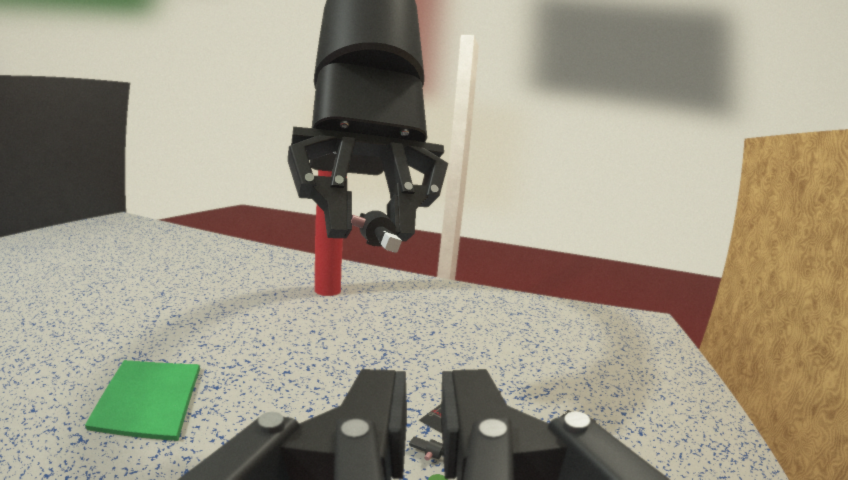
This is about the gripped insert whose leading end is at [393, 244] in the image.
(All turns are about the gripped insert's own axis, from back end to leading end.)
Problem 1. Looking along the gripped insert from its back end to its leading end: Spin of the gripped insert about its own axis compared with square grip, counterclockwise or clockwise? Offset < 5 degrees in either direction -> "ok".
Counterclockwise

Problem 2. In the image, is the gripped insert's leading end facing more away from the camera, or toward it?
Toward

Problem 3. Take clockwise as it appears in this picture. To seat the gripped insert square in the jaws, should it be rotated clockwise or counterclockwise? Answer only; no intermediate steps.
Counterclockwise

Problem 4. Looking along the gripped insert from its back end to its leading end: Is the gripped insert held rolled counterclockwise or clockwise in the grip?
Counterclockwise
